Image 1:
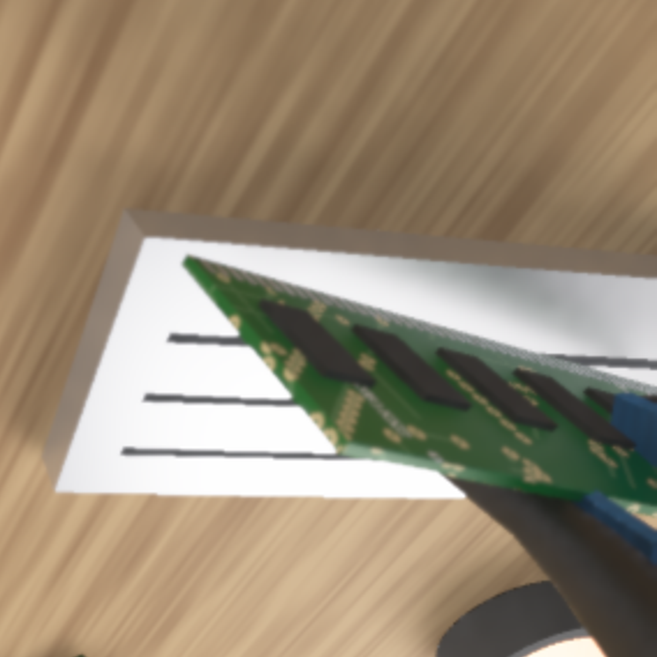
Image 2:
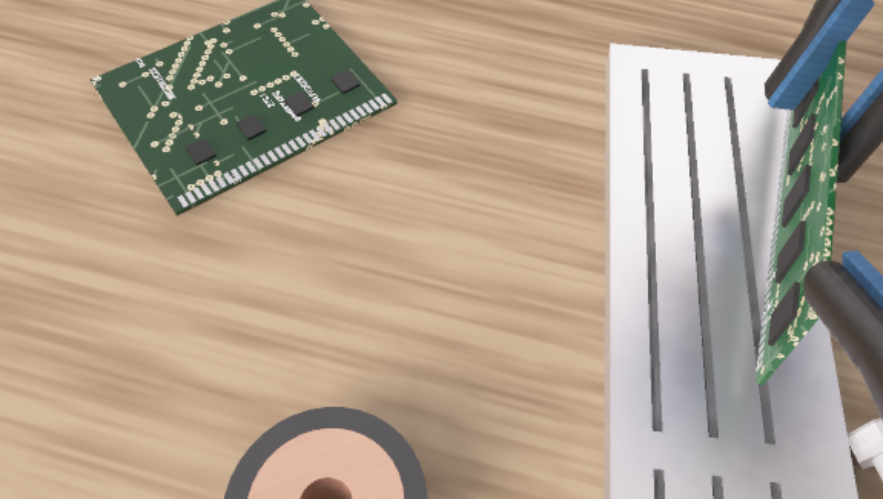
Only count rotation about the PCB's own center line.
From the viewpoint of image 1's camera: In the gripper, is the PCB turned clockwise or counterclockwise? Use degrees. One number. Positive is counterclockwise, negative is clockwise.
-29

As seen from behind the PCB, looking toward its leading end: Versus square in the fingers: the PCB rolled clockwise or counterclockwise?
clockwise

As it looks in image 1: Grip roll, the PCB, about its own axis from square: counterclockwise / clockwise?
clockwise

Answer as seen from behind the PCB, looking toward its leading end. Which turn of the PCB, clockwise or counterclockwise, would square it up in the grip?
counterclockwise
